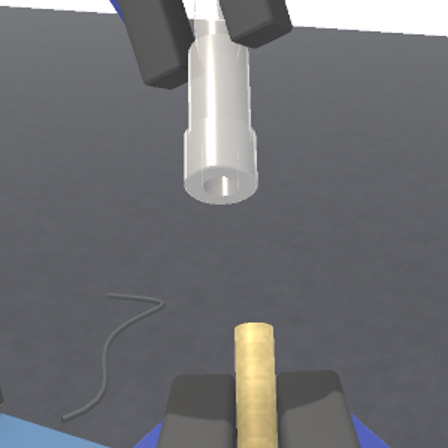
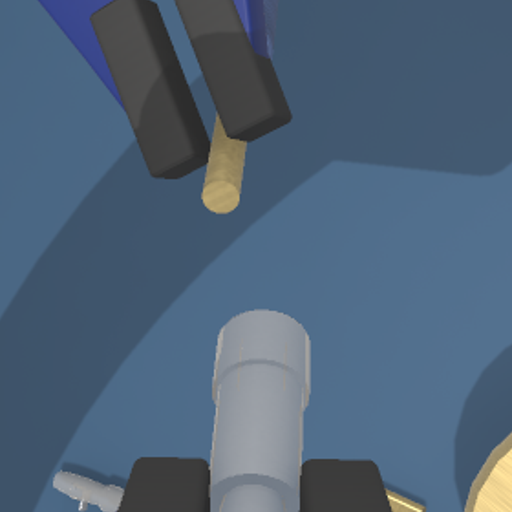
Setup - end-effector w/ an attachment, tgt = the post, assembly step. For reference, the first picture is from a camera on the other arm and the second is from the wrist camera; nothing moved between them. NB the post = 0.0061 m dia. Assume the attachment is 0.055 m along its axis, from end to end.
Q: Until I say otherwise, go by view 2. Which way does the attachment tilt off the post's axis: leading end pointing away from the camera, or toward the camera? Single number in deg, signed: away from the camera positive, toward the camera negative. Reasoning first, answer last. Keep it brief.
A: Leading end at (263, 344)
20 mm back along its center line: (257, 449)
If it were straight, that would be at (255, 447)
The difference has a component of 1.8 px away from the camera
At about 5.28 px/mm, that's 1.8 / 5.28 = 0.3 mm
Its back end leans asin(0.3 / 20) = 1° that way, so its leading end points toward the camera
So: -1
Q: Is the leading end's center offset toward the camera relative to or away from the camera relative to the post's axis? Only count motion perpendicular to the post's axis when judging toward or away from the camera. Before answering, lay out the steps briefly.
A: View 2: leading end at (263, 344), post at (220, 197)
View 1: leading end at (220, 186), post at (253, 328)
Let g be the gap along the axis, d the offset away from view 2's camera, and s the offset to the right in view 2
s ≈ 9.1 mm
In view 2 it looks 19.2 mm out along the axis: 0.54 g + 0.84 d - 0.05 s = 19.2
In view 1 it looks 25.7 mm out along the axis: 0.94 g - 0.27 d - 0.19 s = 25.7
Solving: g = 30.3 mm, d = 3.9 mm
So: Away
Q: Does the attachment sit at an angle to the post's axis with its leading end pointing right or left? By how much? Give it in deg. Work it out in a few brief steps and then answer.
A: Leading end at (263, 344)
20 mm back along its center line: (257, 449)
If it were straight, that would be at (255, 447)
The difference has a component of 1.9 px right
At about 7.81 px/mm, that's 1.9 / 7.81 = 0.2 mm
Its back end leans asin(0.2 / 20) = 1° that way, so its leading end points left
So: Left, 1°
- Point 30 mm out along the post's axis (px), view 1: (248, 161)
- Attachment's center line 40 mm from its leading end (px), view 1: (217, 8)
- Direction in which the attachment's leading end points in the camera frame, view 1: [0.03, 0.94, -0.33]
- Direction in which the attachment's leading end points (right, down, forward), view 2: [0.08, -0.73, 0.68]
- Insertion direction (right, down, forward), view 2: [0.09, -0.72, 0.69]
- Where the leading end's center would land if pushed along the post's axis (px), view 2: (273, 223)
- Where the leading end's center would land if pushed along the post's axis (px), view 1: (224, 346)
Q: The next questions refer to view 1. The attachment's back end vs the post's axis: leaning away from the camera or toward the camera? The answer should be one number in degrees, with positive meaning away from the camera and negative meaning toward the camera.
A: 1
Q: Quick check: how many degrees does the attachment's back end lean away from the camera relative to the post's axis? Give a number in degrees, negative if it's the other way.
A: 1
